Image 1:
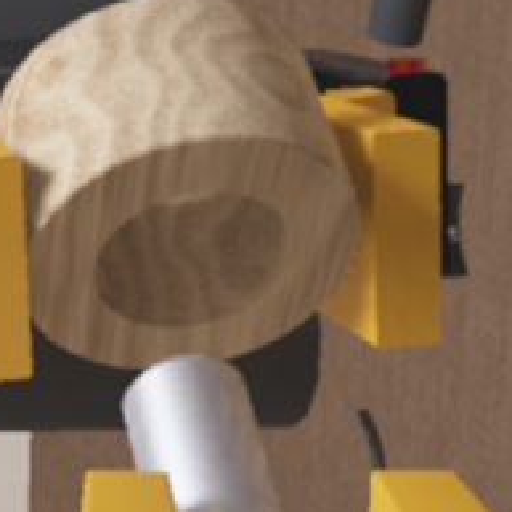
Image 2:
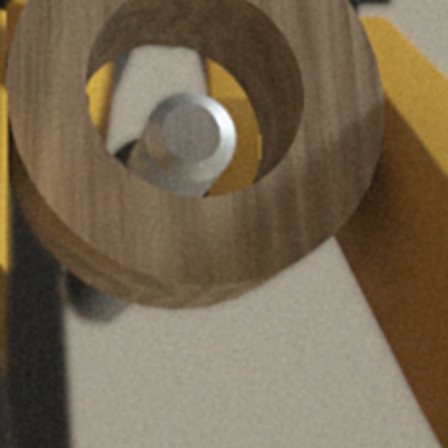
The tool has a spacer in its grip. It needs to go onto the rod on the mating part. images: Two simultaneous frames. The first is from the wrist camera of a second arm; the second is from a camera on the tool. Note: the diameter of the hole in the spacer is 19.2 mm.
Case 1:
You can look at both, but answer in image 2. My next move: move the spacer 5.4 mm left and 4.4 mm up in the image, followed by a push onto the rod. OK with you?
Not yet. That move goes the wrong way. Move the spacer 5.4 mm right and 4.4 mm up in the image. Then push it straight on.
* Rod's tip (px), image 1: (179, 380)
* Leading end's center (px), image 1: (193, 262)
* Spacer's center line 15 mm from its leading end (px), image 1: (162, 152)
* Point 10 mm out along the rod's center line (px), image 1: (157, 292)
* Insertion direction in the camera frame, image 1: [0.15, 0.73, -0.67]
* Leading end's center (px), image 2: (166, 136)
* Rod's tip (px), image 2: (192, 132)
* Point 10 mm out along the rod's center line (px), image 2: (205, 111)
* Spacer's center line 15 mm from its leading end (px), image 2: (186, 99)
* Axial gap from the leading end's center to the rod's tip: 17.2 mm
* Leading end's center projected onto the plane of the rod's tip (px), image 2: (147, 171)
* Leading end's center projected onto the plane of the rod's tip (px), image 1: (233, 406)

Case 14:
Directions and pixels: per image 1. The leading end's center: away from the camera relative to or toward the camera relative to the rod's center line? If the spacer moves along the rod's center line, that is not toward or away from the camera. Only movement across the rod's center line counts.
Away
